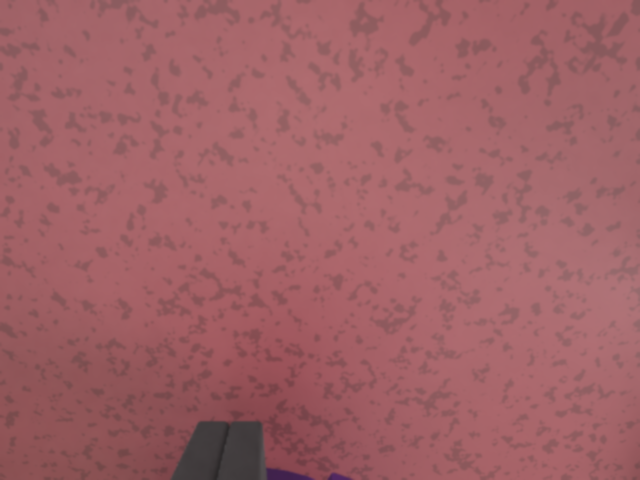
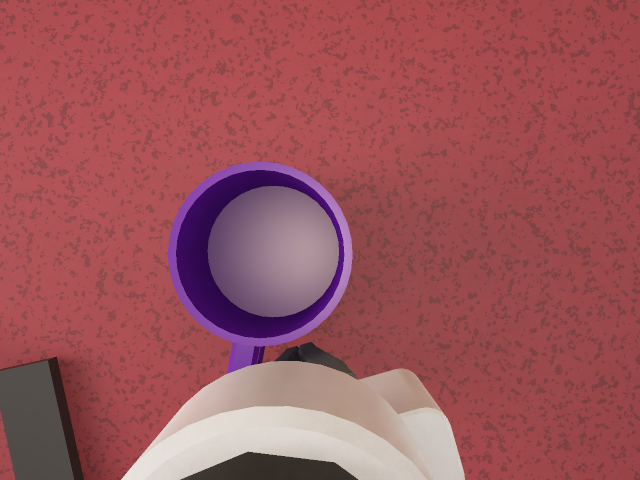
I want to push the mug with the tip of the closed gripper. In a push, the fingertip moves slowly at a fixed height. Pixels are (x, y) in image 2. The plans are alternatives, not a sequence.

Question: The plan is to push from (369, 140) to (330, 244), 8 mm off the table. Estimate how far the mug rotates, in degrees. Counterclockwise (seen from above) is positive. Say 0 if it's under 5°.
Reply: -25

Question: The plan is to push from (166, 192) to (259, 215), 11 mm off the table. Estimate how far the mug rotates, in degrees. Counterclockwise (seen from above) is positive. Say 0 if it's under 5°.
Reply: -38

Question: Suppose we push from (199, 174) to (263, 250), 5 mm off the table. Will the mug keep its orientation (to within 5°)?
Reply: Yes

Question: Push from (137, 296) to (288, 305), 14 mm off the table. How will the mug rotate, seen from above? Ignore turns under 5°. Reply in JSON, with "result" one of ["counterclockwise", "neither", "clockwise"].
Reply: {"result": "counterclockwise"}

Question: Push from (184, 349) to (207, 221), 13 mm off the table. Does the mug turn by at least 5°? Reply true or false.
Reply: true

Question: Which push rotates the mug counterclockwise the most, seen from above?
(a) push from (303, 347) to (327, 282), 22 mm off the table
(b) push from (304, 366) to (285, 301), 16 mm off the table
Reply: (a)
